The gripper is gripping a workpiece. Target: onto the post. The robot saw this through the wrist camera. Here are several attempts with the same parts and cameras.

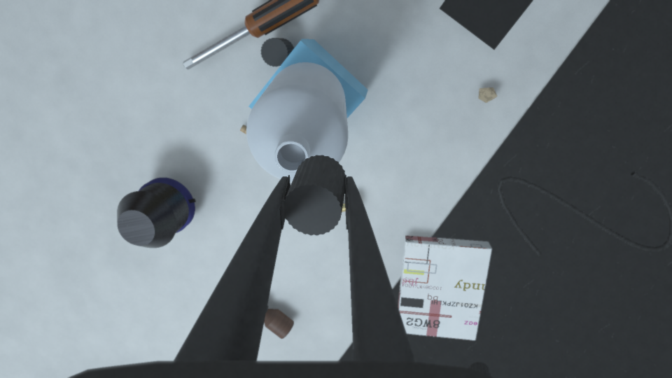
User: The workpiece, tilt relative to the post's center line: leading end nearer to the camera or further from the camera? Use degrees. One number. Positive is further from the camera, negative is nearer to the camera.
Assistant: -3
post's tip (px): (291, 157)
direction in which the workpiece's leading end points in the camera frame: [0.09, -0.45, 0.89]

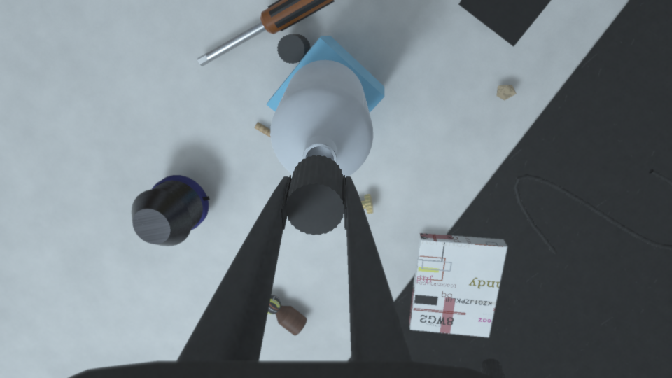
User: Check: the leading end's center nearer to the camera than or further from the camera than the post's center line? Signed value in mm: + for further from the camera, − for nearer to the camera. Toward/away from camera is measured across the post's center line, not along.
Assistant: 0
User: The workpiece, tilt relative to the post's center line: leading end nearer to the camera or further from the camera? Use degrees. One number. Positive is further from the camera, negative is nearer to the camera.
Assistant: 0
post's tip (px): (319, 159)
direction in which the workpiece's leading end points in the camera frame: [0.00, -0.44, 0.90]

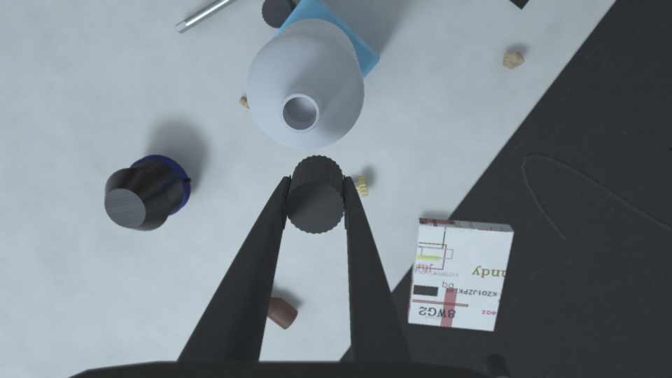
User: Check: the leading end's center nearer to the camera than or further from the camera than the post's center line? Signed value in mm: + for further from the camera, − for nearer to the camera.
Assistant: 28
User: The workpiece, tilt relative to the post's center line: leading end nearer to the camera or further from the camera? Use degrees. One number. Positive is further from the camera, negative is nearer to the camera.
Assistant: 2
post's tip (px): (299, 113)
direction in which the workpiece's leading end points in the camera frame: [0.00, -0.41, 0.91]

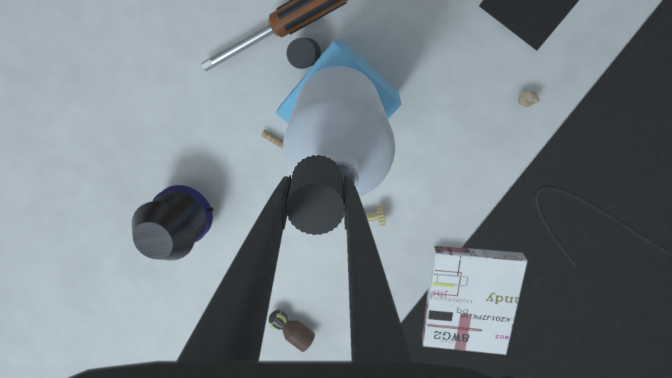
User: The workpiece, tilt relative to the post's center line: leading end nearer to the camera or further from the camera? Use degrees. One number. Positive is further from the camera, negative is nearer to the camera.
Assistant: 0
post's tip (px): (339, 179)
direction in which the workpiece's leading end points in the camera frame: [-0.01, -0.44, 0.90]

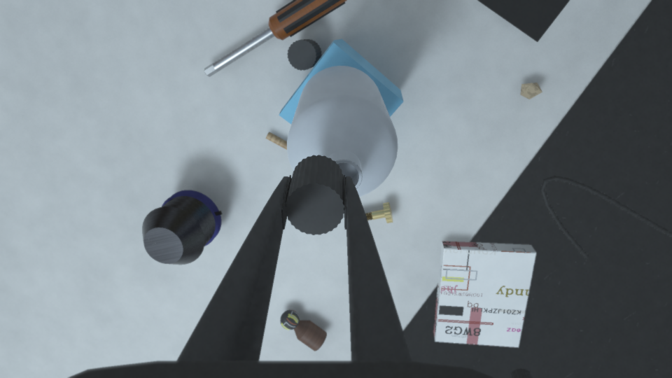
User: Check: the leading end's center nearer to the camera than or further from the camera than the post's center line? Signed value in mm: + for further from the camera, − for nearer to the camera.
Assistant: 0
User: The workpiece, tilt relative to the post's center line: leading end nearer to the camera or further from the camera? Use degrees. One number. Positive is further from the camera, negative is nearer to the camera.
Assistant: 0
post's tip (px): (343, 177)
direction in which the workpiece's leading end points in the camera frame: [0.00, -0.44, 0.90]

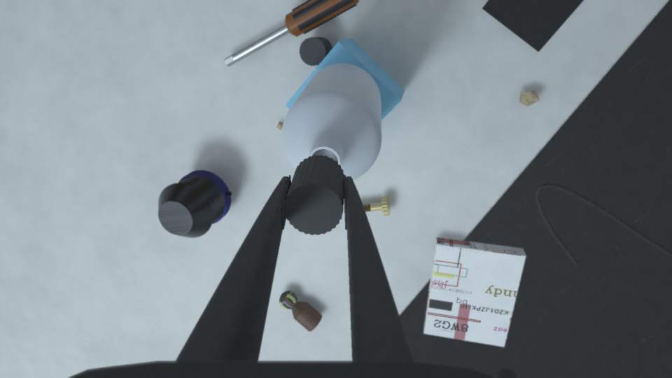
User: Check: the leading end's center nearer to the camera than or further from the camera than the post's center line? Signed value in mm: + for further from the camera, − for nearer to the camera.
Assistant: -4
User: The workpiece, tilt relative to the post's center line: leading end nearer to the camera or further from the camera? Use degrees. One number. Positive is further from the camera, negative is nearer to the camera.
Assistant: 1
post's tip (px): (324, 162)
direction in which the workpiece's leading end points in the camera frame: [0.04, -0.44, 0.90]

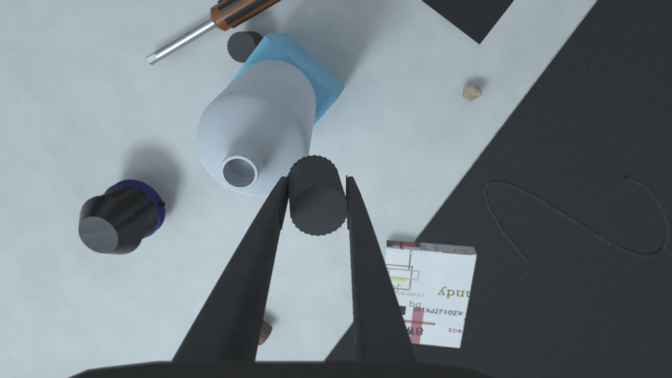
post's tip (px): (238, 173)
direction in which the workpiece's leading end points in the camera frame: [-0.13, -0.47, 0.87]
